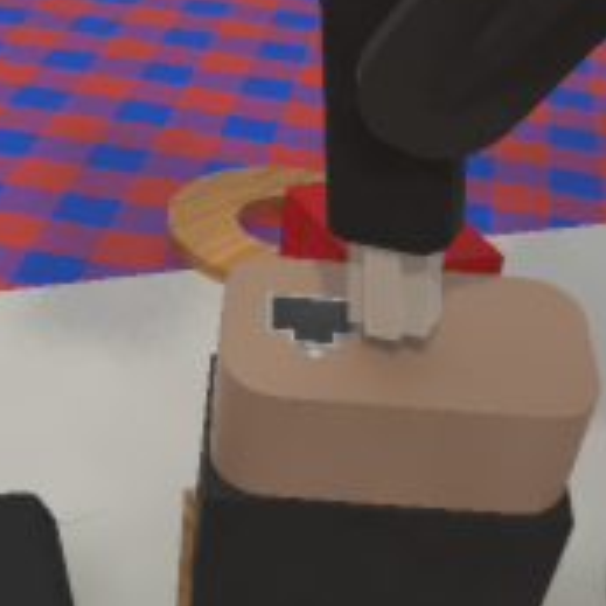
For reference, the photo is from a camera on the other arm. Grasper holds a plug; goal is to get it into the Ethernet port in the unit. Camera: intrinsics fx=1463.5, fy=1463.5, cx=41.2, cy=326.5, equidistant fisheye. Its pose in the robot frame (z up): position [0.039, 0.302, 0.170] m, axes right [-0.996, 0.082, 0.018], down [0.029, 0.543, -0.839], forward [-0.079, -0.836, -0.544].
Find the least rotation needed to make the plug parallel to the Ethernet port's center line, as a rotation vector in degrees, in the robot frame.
[-10, -6, 1]

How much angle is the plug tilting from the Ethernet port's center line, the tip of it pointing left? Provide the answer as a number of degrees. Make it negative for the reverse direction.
-9

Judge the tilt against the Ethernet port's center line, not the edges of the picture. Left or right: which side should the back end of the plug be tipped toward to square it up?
Right

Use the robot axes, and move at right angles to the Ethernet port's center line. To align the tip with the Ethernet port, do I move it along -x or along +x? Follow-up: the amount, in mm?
10.4 mm +x

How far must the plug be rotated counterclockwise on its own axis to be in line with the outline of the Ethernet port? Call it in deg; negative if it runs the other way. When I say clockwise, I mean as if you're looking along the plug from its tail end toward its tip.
+25

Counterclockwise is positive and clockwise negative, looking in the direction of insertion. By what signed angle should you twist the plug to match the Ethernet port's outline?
+25°

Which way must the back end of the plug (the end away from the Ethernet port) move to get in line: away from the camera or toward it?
Toward it

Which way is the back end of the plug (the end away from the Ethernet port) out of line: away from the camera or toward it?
Away from the camera

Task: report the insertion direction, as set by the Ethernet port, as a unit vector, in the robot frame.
[-0.03, -0.16, -0.99]

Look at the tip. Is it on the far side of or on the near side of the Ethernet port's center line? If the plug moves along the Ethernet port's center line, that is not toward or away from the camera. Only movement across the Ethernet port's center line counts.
Near side

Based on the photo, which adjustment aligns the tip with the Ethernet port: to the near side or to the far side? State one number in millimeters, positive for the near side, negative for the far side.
-1.3

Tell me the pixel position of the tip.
[394, 319]

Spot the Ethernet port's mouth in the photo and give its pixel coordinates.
[313, 315]

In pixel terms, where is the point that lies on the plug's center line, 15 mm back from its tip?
[395, 226]

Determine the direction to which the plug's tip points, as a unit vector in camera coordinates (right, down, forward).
[0.12, 0.83, 0.54]

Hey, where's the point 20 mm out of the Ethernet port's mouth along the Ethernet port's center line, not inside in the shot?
[331, 205]

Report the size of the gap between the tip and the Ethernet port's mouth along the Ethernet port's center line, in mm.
3.3

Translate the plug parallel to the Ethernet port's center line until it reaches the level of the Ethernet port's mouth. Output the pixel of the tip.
[391, 336]

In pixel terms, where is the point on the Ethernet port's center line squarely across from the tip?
[316, 297]
